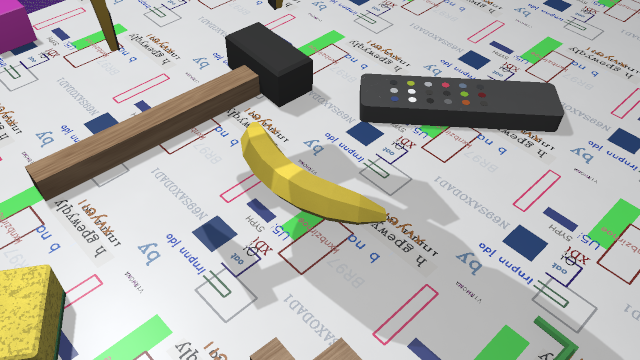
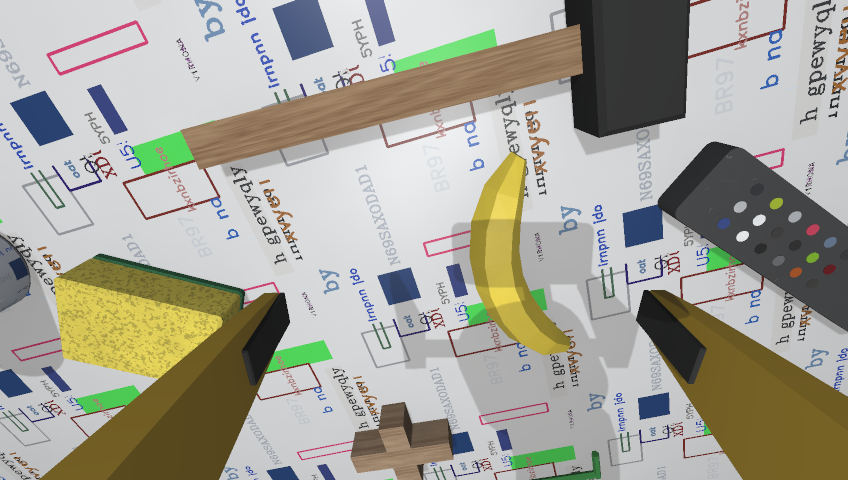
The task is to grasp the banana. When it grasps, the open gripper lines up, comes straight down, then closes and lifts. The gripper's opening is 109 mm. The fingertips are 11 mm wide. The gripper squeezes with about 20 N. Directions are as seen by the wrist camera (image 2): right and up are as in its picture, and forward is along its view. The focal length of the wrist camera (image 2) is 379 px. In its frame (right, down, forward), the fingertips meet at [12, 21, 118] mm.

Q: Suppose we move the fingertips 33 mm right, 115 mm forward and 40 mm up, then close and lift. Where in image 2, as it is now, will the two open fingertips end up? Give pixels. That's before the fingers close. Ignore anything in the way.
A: [407, 208] and [586, 206]

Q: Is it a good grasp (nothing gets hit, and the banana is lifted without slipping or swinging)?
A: Yes.
